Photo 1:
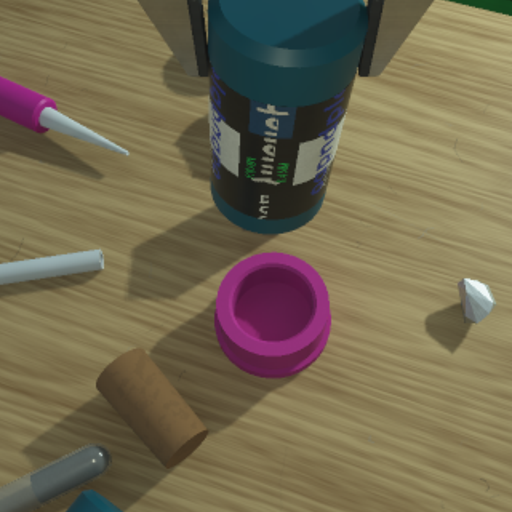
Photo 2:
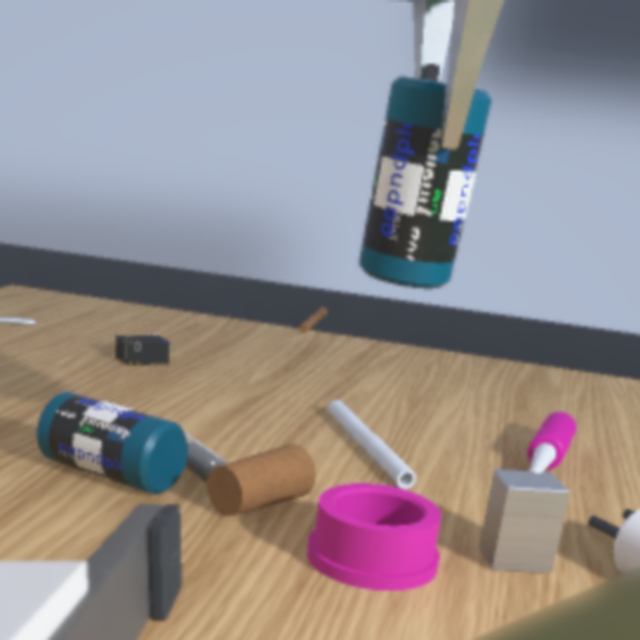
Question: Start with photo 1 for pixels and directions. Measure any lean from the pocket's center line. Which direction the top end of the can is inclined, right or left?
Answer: It is inclined to the right.
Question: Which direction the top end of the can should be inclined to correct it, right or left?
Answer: It should be inclined to the left.
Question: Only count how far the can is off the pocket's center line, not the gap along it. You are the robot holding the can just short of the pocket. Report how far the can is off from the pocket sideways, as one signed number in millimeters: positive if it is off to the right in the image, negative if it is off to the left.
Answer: -1 mm
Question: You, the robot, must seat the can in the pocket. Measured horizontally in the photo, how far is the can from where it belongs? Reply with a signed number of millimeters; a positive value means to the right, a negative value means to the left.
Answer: -1 mm
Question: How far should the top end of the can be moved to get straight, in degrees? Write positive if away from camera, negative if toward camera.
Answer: -2.7°
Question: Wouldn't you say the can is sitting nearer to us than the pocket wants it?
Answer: Yes
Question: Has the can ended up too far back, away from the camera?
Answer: No
